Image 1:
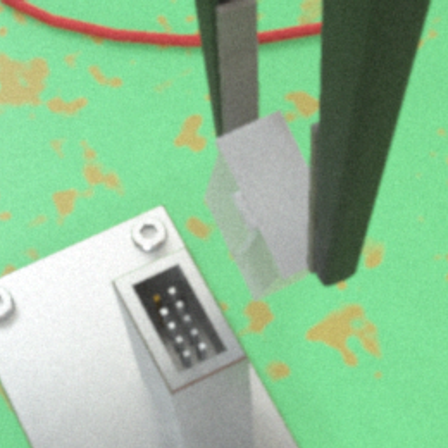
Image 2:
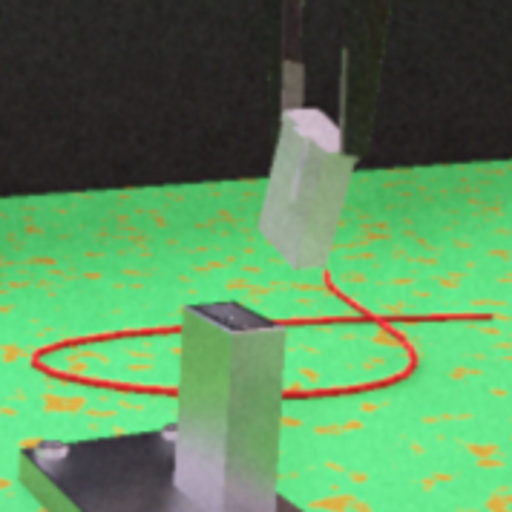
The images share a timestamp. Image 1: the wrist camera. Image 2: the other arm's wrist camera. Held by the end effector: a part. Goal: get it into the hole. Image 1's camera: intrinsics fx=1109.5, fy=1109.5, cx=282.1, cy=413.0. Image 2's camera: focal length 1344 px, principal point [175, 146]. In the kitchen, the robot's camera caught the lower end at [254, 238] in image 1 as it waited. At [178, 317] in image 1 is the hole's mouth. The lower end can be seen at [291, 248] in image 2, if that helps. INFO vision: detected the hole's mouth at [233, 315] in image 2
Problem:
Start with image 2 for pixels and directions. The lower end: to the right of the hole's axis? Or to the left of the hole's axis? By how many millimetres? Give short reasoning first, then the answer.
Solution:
Lower end at [291, 248], hole at [233, 315]
Gap along the axis ≈ 13.1 mm
Pushed straight in, it lands at [287, 310]
Its miss has a component of 53.1 px to the right
Scale that way ≈ 4.95 px/mm
Offset = 53.1 / 4.95 = 10.7 mm
So: right, 10.7 mm
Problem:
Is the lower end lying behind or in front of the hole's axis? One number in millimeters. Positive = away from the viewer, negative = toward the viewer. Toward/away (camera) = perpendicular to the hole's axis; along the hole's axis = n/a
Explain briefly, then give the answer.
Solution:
Image 2: lower end at [291, 248], hole at [233, 315]
Image 1: lower end at [254, 238], hole at [178, 317]
Let g be the gap along the axis, d the offset away from image 2's camera, and s the offset to the right in image 2
s ≈ 10.7 mm
In image 2 it looks 14.2 mm out along the axis: 0.96 g + 0.27 d - 0.01 s = 14.2
In image 1 it looks 8.4 mm out along the axis: 0.43 g + 0.87 d - 0.25 s = 8.4
Solving: g = 13.2 mm, d = 6.2 mm
So: 6.2
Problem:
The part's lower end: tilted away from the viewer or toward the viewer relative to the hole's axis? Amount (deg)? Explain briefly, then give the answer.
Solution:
If it were straight, the part would be seen about 77° from end-on
It's seen about 60° from end-on
Its top leans 77 - 60 = 17° toward the viewer, so its lower end points away from the viewer
So: away, 17 deg
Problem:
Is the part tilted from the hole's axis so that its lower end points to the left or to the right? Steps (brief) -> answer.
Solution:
Lower end at [291, 248]
20 mm back along its center line: [313, 162]
If it were straight, that would be at [297, 150]
The difference has a component of 16.2 px to the right
At about 5.06 px/mm, that's 16.2 / 5.06 = 3.2 mm
Its top leans asin(3.2 / 20) = 9° that way, so its lower end points to the left
So: left
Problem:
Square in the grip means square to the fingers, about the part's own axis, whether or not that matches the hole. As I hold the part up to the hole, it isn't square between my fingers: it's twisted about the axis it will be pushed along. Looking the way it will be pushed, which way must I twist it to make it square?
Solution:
Counterclockwise
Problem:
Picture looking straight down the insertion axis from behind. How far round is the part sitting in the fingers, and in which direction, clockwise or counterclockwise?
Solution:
2° clockwise
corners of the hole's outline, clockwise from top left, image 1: [130, 285], [178, 263], [227, 350], [178, 373]
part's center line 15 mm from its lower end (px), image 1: [268, 216]
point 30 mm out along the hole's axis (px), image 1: [156, 210]
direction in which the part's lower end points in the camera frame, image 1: [-0.14, 0.03, 0.99]
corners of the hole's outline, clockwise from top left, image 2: [197, 306], [231, 303], [270, 324], [236, 327]
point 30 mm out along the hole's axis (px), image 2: [241, 167]
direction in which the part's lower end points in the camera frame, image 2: [-0.18, 0.87, 0.45]
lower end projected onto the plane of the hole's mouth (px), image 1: [256, 282]
